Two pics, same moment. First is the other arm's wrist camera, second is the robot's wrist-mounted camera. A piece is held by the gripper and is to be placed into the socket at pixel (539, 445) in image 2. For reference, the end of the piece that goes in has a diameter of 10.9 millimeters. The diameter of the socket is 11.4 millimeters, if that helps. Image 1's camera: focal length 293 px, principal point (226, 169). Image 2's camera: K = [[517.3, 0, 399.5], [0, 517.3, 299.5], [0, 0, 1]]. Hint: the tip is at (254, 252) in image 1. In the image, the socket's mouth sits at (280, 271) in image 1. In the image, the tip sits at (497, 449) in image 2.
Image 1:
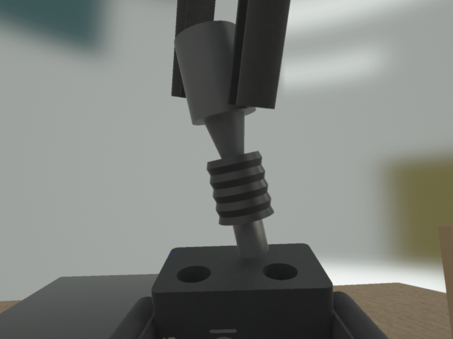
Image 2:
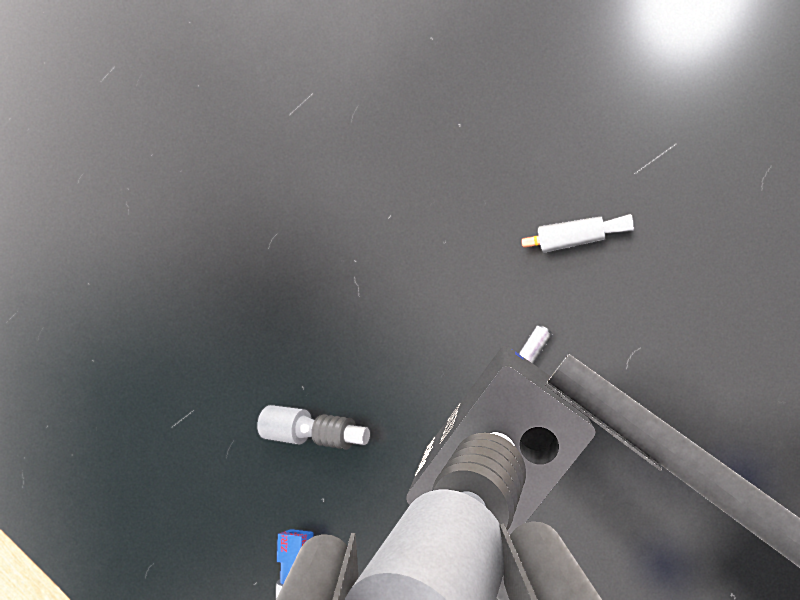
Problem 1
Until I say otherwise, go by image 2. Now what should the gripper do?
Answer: Swing the piece's rear end 11° right and 4° closer to the camera, pivoting on its tip. Shift the piece 12 mm right. Then push it straight in.
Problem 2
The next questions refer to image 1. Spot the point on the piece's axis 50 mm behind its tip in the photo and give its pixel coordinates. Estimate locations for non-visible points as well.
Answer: (223, 115)
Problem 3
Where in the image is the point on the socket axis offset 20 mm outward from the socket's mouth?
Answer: (278, 212)
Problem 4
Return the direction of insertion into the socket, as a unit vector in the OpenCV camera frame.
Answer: [0.05, 0.99, 0.14]
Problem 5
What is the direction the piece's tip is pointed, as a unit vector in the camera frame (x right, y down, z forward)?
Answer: [0.22, 0.98, 0.03]
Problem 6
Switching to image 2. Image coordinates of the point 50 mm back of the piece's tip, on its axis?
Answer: (452, 543)
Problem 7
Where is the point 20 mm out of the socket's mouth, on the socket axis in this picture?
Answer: (544, 470)
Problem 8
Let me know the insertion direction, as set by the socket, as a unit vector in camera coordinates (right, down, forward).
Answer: [0.19, -0.05, 0.98]
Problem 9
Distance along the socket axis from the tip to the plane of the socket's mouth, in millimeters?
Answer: 3 mm
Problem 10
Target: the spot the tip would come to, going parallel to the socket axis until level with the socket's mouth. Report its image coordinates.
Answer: (497, 446)
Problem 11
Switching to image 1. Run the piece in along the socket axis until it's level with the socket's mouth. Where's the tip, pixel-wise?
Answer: (254, 259)
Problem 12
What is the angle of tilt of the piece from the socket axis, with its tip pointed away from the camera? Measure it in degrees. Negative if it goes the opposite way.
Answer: -5
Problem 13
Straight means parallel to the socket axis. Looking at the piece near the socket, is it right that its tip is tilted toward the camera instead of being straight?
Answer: Yes
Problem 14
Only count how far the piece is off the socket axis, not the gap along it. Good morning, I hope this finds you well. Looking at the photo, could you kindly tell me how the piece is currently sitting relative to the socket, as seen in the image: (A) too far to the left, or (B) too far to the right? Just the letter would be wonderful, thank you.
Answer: A
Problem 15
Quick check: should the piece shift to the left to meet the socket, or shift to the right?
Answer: It should shift to the right.
